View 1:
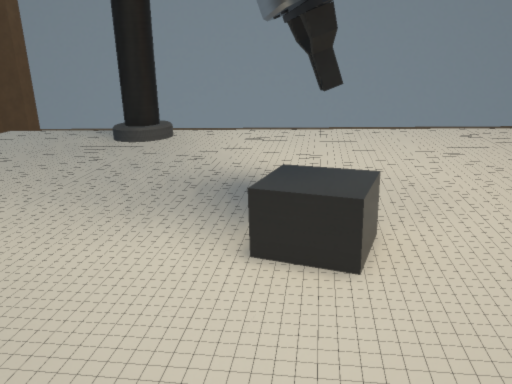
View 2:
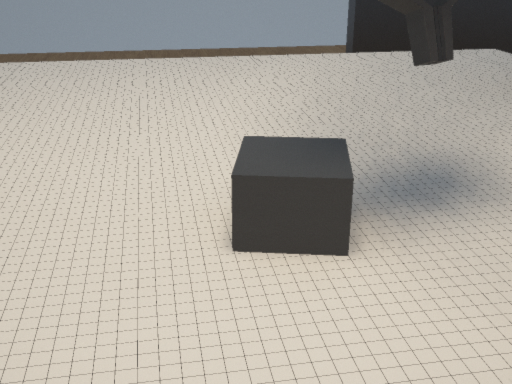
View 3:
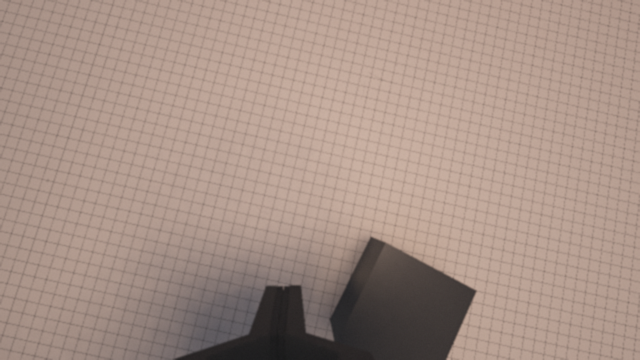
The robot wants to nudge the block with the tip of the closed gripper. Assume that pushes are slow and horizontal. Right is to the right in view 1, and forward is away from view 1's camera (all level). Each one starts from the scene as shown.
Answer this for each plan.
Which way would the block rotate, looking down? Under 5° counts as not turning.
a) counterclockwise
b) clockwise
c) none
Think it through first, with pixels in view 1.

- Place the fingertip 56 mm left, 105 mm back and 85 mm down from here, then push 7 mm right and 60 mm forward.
Center of mass: (317, 212)
Path: (255, 267) to (266, 225)
Looking along the push, its line passes 33 mm left of the center of mass.
Pushing on the left turns it clockwise.
Answer: b

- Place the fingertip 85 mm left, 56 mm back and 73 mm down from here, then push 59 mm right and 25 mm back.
Center of mass: (317, 212)
Path: (208, 214) to (307, 227)
Looking along the push, its line passes 16 mm right of the center of mass.
Pushing on the right turns it counterclockwise.
Answer: a

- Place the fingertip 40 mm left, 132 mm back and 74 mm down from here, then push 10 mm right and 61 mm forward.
Center of mass: (317, 212)
Path: (288, 272) to (297, 223)
Looking along the push, its line passes 11 mm left of the center of mass.
Pushing on the left turns it clockwise.
Answer: b
